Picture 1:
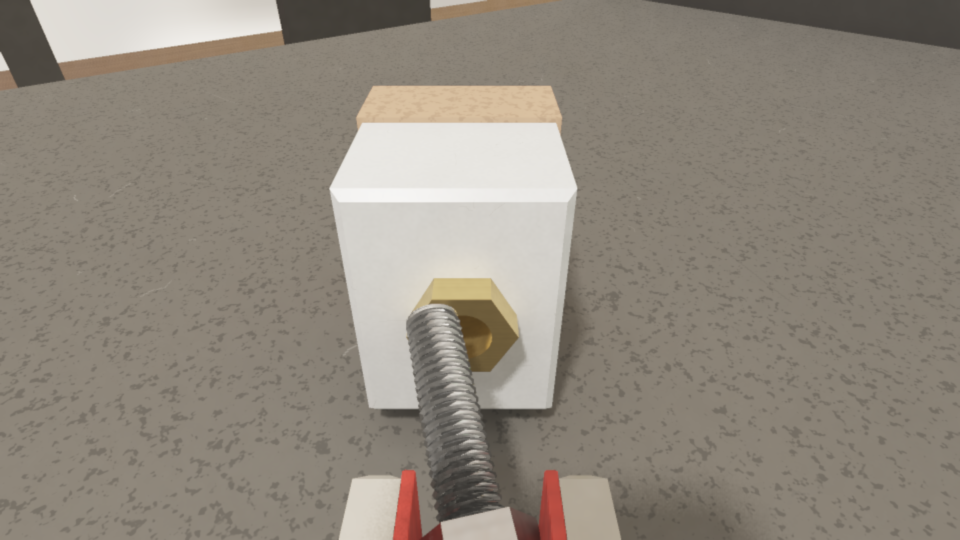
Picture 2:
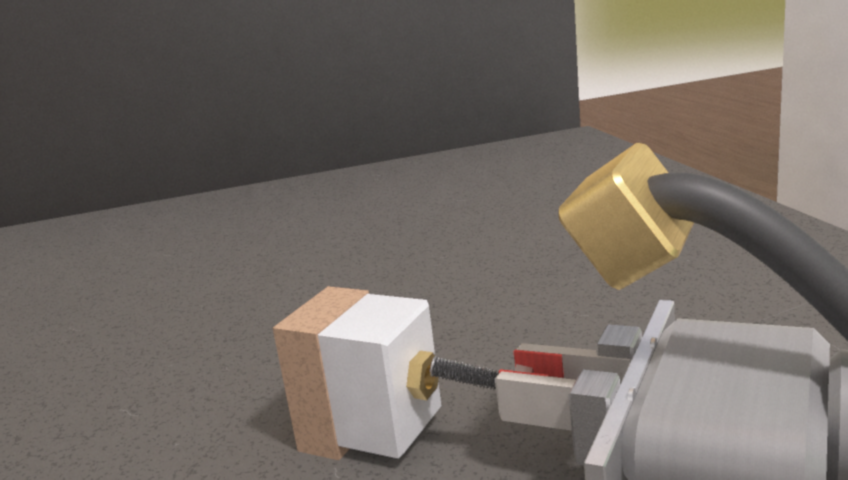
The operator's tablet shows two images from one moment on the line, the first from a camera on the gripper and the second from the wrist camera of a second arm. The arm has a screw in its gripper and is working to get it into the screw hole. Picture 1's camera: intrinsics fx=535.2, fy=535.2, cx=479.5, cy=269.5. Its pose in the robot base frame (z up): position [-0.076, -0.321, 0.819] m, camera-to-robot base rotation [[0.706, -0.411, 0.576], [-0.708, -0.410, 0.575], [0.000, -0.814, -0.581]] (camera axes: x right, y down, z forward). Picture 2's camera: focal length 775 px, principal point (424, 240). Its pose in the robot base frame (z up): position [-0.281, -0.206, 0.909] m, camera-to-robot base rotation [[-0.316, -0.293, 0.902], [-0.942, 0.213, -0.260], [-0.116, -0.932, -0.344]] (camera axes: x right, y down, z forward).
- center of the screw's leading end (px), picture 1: (431, 319)
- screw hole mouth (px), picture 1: (462, 337)
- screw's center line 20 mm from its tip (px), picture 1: (457, 448)
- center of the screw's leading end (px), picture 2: (432, 366)
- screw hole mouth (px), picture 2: (430, 376)
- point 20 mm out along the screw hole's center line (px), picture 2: (478, 383)
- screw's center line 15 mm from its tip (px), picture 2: (472, 374)
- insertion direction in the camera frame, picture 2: [-0.89, -0.06, 0.45]
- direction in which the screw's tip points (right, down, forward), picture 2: [-0.97, -0.19, 0.18]
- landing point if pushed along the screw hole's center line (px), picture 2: (422, 364)
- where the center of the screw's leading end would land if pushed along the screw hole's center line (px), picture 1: (433, 302)
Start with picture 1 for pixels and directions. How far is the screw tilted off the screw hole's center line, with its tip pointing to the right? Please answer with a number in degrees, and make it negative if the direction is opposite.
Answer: -13.7
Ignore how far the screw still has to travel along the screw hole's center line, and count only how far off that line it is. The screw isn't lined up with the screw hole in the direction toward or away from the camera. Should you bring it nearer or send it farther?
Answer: Farther
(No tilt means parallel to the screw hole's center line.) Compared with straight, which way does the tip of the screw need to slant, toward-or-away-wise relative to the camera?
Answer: Away from the camera
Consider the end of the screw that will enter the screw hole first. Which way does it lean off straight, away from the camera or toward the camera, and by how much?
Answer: Toward the camera, 12.3°
